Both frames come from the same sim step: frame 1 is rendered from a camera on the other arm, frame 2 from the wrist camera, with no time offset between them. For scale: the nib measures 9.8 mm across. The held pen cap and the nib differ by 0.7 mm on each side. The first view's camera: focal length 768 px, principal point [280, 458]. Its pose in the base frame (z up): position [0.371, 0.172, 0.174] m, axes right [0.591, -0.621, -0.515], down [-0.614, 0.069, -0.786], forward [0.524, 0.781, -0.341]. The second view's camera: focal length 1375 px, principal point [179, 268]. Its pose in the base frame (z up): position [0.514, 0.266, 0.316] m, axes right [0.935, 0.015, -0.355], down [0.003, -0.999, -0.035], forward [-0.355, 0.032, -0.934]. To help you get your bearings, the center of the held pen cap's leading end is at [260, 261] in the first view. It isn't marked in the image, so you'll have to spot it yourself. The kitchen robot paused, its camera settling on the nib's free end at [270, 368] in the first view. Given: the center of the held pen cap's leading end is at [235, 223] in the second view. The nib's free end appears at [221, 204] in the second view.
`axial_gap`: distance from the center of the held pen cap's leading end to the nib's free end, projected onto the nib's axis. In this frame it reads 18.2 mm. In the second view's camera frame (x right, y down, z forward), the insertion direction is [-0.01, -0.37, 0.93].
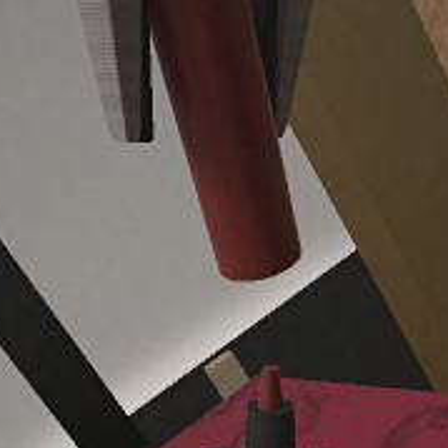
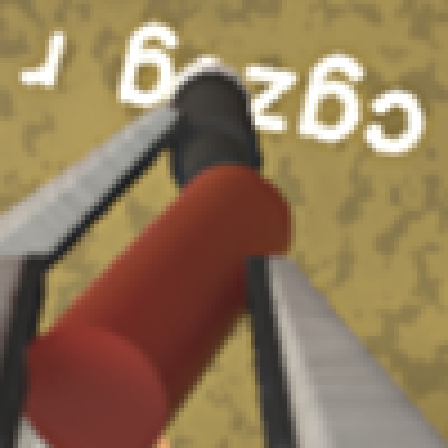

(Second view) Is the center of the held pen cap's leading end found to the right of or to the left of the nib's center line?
right
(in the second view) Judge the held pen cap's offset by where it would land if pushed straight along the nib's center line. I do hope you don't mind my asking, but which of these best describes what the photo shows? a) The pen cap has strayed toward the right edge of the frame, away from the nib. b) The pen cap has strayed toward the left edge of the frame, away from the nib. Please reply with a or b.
a
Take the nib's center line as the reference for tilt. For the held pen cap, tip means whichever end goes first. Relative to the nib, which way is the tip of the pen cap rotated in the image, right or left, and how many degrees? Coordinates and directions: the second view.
Right, 19 degrees
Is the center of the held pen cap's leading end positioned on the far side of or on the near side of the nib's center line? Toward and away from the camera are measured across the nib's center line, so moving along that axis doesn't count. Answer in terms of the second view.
near side
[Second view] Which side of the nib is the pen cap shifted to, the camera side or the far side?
The camera side, 3.8 mm.
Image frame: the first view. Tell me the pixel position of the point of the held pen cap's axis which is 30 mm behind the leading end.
[214, 79]
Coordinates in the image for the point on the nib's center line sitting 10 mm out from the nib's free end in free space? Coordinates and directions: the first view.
[271, 313]
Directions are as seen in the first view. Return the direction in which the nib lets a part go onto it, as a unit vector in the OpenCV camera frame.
[-0.01, 0.90, 0.43]
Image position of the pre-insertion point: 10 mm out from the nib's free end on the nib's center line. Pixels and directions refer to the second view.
[223, 230]
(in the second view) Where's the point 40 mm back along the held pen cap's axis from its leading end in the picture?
[118, 364]
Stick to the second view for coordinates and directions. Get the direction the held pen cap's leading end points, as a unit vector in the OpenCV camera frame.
[0.32, -0.37, 0.87]
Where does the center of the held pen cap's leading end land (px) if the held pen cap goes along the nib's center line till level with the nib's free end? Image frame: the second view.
[229, 176]
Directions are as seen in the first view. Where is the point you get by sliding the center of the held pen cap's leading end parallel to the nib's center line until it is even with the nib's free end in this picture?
[260, 361]
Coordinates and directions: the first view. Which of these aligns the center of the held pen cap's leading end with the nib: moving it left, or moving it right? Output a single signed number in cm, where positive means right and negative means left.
0.19
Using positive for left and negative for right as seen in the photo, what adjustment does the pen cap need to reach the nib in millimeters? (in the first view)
-1.9 mm
